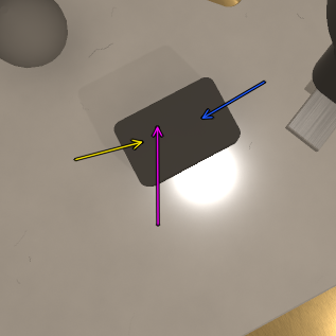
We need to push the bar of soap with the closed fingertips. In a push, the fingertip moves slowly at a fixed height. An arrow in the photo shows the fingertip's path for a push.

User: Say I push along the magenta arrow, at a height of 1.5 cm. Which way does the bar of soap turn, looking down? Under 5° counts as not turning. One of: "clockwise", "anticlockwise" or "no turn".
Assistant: clockwise
